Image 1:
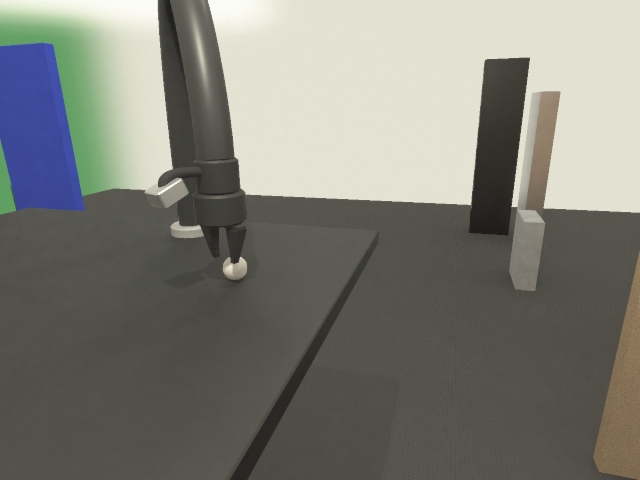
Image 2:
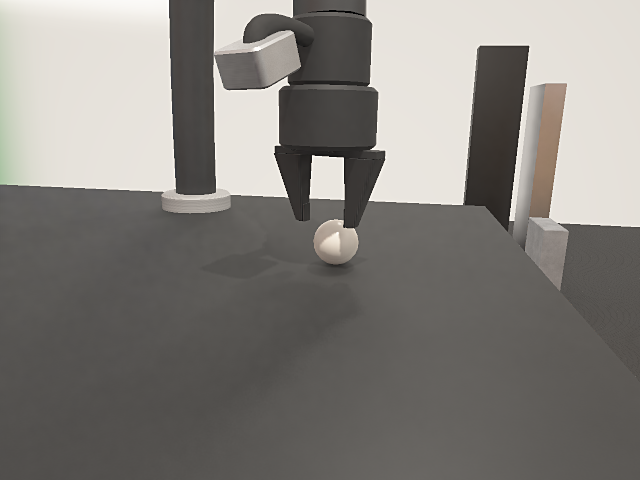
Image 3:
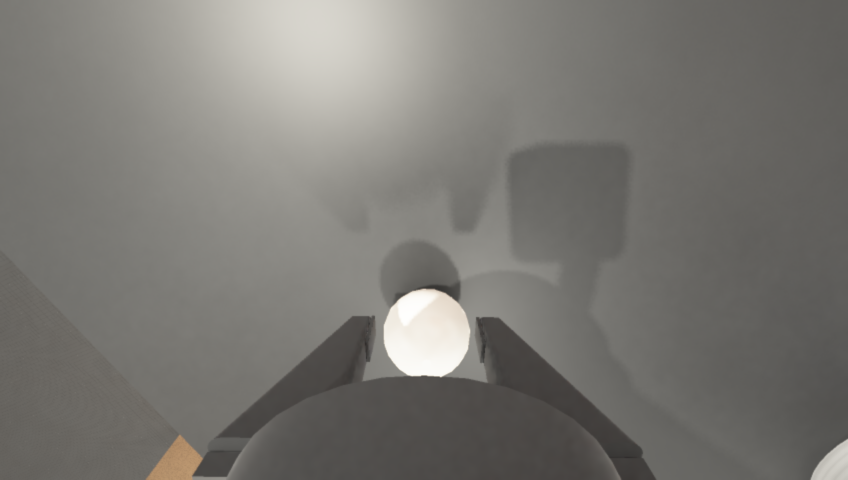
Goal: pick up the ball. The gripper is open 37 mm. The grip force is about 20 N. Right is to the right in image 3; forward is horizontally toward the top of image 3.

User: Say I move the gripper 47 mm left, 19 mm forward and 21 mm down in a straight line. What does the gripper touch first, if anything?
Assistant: Nothing
